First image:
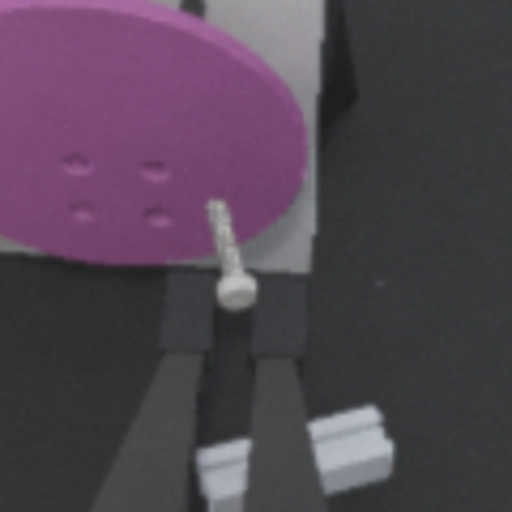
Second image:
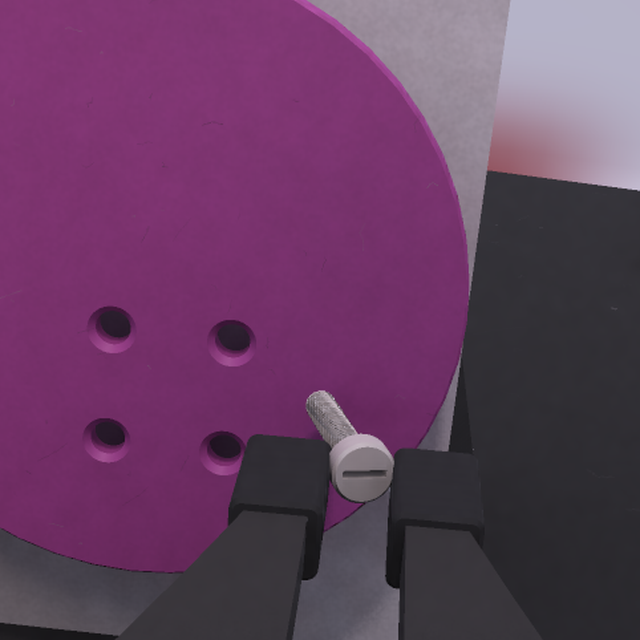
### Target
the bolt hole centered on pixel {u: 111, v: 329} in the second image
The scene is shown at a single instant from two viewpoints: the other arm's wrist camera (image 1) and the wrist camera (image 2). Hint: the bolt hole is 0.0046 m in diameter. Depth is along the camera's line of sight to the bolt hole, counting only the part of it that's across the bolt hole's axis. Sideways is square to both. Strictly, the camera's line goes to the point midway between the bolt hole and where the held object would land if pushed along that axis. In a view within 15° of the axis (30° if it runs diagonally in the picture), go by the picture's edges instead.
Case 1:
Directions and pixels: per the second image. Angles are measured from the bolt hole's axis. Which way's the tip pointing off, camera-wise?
Away from the camera.

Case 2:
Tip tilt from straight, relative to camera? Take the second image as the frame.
7° away from the camera.

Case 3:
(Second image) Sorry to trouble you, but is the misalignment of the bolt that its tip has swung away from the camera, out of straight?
Yes

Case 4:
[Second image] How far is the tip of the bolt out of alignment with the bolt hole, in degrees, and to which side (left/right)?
15 degrees, left

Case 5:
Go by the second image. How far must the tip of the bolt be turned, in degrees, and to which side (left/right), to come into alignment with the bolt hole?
15 degrees, right

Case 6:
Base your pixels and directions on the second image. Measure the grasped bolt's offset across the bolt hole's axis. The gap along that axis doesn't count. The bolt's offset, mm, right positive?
28.6 mm

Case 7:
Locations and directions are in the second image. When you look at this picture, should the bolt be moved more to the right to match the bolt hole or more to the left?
left
